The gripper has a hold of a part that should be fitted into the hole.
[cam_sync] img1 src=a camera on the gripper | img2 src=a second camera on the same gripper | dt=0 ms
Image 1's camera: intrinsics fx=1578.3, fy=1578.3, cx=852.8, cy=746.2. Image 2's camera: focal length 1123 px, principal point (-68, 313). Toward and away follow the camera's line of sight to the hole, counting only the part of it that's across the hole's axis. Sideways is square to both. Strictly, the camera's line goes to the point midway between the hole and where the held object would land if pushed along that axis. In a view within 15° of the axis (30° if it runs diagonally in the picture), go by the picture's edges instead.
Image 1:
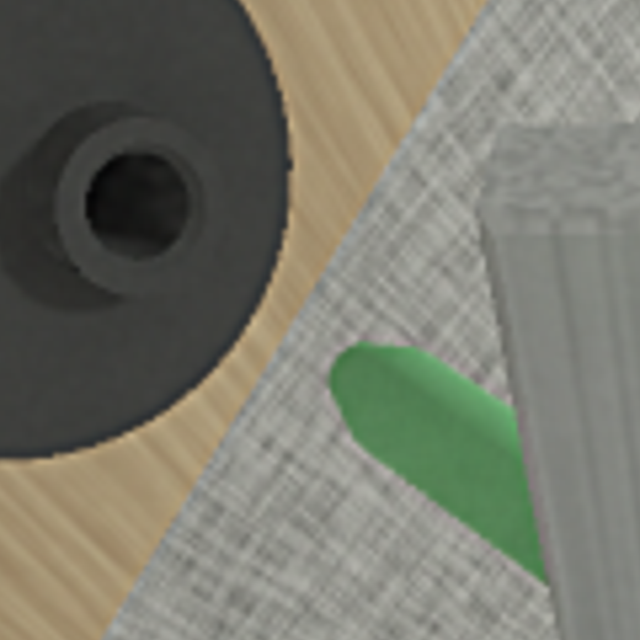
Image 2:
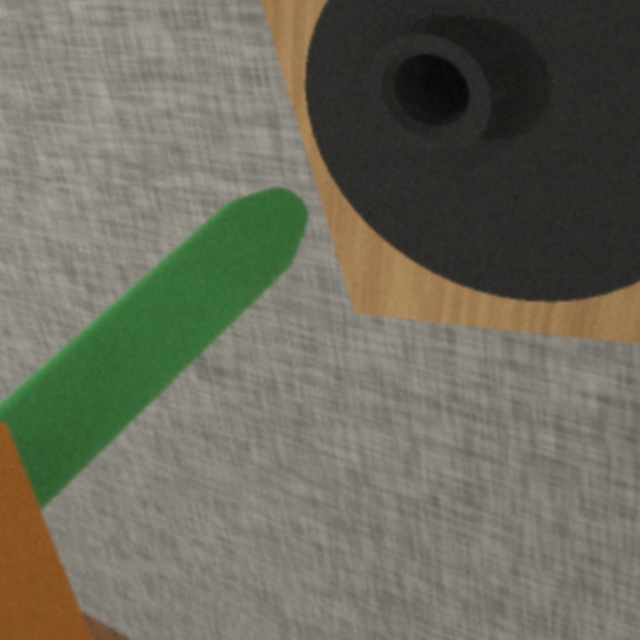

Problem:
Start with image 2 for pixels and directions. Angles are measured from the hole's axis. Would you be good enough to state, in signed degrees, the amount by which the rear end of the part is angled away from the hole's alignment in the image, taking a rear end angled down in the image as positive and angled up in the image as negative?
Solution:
+2.1°
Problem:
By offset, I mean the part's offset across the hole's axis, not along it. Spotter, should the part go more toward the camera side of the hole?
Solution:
No
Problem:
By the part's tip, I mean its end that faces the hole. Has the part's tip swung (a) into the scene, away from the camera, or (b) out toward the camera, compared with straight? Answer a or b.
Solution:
a
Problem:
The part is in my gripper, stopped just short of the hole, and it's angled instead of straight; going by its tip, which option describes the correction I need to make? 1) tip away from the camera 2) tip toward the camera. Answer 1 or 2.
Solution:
2
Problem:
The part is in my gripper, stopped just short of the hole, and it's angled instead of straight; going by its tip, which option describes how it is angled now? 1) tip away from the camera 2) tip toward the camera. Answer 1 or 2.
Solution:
1
